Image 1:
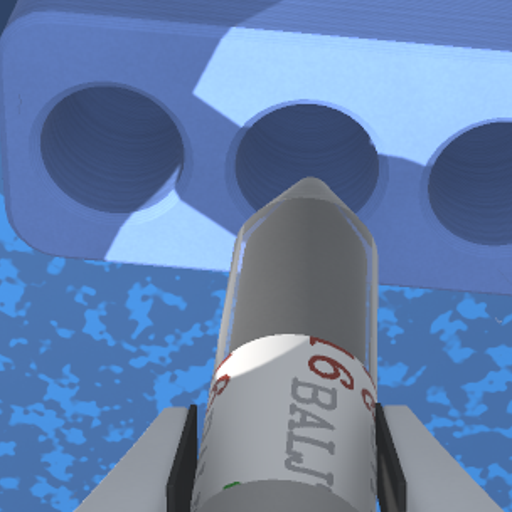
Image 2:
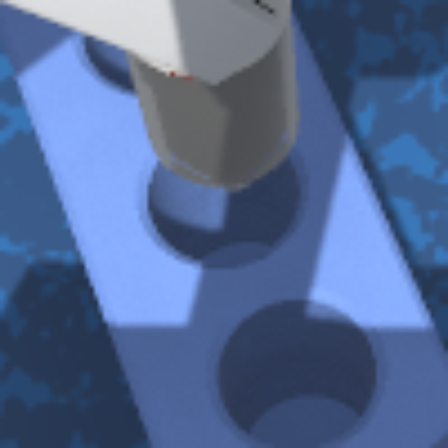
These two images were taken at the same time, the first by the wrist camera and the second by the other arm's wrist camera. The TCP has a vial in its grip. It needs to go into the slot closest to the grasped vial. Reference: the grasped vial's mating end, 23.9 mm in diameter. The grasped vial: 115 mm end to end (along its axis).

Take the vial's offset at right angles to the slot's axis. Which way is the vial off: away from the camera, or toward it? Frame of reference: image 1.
away
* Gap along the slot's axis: 2.1 mm
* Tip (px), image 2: [232, 174]
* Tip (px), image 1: [311, 191]
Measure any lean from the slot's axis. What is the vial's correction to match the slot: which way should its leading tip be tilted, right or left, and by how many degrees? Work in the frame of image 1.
Left, 1.6 degrees
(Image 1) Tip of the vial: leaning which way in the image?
Right
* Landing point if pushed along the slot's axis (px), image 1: [311, 185]
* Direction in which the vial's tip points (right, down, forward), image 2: [-0.05, 0.39, 0.92]
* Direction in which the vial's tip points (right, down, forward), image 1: [0.07, -0.63, 0.77]
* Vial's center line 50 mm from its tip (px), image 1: [295, 369]
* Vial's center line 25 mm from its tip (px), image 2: [220, 107]
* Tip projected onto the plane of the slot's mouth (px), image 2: [233, 179]
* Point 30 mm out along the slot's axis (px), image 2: [205, 105]
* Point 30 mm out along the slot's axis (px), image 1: [302, 270]
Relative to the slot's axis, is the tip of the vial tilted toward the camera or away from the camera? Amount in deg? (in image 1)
0.0°
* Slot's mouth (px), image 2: [222, 189]
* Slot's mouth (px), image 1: [306, 173]
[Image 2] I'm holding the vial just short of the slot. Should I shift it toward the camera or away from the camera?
I should shift it toward the camera.
